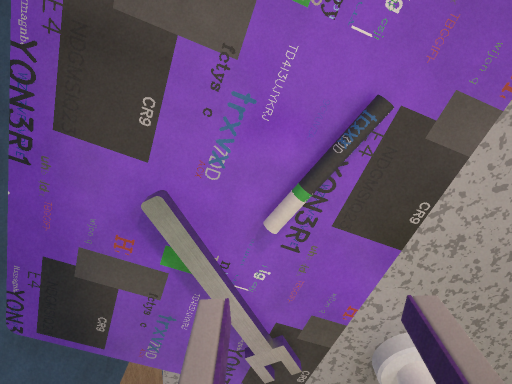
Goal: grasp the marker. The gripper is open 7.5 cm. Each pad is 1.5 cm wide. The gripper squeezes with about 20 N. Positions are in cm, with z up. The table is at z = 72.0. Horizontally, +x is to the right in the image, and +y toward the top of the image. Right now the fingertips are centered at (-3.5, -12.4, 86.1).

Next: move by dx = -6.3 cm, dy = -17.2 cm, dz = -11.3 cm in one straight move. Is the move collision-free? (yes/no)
yes

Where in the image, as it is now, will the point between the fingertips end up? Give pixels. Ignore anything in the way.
(222, 343)

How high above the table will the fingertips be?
2.8 cm

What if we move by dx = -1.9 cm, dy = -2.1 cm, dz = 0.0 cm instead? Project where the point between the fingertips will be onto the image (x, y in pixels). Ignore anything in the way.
(271, 341)

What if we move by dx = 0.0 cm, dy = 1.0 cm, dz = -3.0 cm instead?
(307, 248)

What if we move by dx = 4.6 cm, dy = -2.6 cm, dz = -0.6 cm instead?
(402, 338)

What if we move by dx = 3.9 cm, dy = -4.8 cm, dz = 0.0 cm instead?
(386, 380)

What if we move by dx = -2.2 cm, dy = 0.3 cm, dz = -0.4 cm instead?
(265, 297)

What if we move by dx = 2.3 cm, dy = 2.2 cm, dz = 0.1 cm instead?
(378, 270)

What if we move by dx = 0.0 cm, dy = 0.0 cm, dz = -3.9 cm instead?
(303, 253)
